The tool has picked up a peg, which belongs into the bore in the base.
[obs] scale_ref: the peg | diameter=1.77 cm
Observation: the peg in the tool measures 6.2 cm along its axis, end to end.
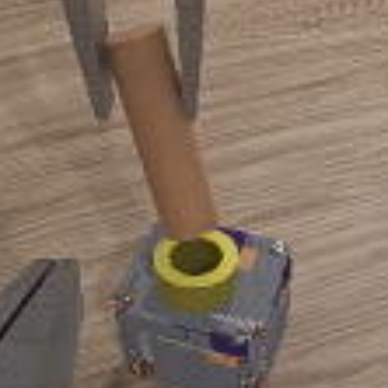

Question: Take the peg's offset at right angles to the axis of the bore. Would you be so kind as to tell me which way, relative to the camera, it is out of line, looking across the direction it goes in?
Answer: Toward the camera

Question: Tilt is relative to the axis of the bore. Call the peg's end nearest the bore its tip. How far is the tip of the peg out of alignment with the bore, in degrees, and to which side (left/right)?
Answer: 12 degrees, right

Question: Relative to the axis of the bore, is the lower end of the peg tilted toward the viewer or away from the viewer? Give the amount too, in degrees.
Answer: Toward, 17°

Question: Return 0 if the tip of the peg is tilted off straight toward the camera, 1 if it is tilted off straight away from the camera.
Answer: 0

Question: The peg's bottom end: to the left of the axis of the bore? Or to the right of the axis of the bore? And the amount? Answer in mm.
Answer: Left, 0.6 mm

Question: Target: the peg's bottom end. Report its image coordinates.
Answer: (191, 226)

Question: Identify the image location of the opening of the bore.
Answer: (195, 256)

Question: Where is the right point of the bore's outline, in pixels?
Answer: (222, 254)

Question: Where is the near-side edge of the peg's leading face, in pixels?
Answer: (190, 240)

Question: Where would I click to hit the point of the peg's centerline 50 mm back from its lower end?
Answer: (145, 73)

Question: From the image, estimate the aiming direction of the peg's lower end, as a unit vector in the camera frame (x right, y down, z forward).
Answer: [0.24, 0.82, 0.52]

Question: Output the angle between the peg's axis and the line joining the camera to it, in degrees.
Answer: 65°

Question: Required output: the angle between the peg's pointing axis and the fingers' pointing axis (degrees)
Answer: 22°

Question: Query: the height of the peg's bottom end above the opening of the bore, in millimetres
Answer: 18.2 mm

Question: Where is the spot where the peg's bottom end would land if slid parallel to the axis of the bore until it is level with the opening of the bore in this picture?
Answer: (194, 268)
